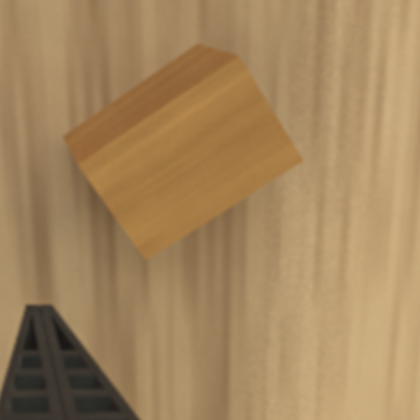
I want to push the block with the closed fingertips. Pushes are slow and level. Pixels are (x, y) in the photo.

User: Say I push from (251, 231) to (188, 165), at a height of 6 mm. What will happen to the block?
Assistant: It slides along with almost no turn.
